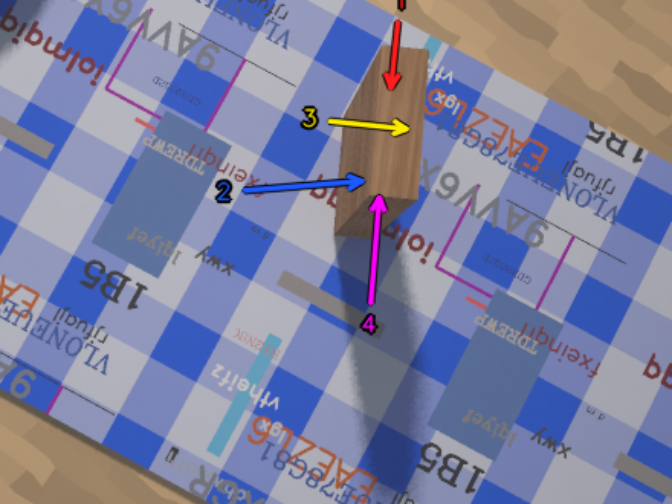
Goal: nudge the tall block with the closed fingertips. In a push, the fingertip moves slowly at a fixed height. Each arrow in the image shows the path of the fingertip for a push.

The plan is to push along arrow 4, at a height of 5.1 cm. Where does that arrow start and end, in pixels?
From (370, 302) to (379, 197)

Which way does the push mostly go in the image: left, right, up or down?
up

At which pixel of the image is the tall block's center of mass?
(376, 152)

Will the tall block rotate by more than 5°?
No
